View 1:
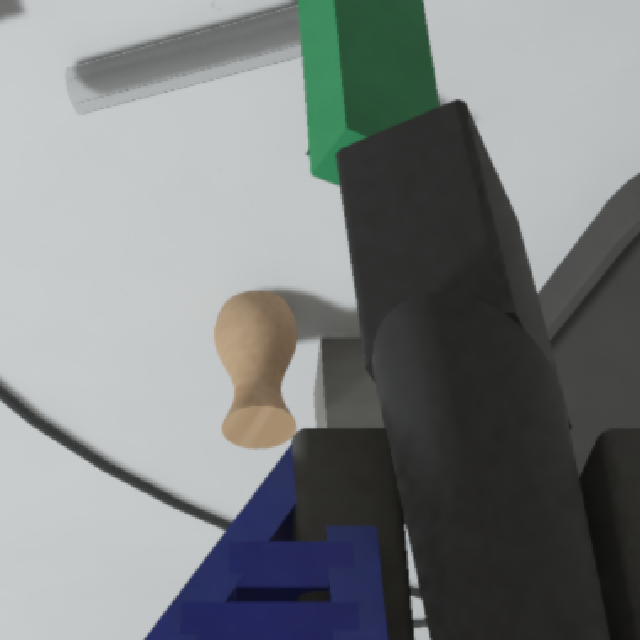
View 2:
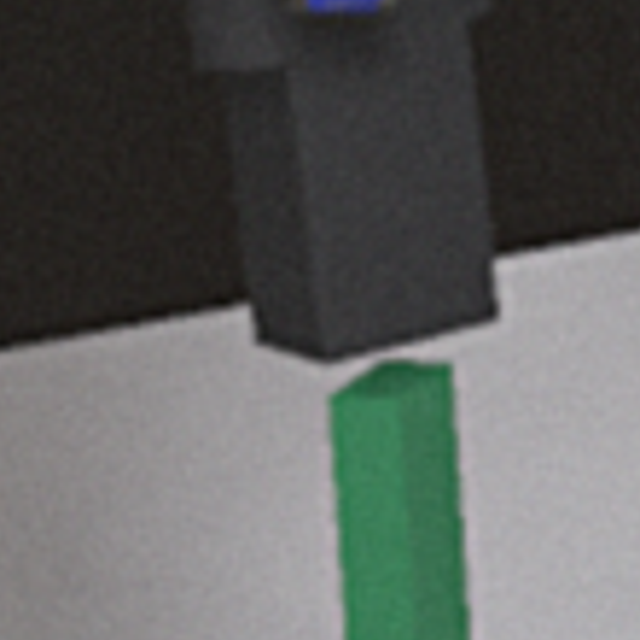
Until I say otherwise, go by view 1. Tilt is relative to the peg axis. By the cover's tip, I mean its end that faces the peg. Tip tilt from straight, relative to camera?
2° away from the camera.
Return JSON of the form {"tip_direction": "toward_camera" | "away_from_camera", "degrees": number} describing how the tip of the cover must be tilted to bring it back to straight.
{"tip_direction": "toward_camera", "degrees": 2}
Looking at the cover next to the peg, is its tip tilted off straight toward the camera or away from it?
Its tip is tilted off away from the camera.
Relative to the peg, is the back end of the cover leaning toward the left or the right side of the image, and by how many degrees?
Toward the right side, 2 degrees
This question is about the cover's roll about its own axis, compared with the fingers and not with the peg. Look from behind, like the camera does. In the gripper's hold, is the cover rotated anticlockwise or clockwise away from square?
It's rotated anticlockwise by 27 degrees.
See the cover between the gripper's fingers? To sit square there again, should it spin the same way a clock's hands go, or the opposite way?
It should spin the same way as a clock's hands, by 27°.
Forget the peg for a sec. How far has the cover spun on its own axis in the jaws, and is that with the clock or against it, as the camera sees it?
27 degrees against the clock
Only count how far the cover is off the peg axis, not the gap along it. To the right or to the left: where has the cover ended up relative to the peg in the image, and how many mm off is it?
To the right, 3.9 mm
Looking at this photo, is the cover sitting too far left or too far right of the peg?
It's sitting too far right.
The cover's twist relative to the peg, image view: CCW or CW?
CW
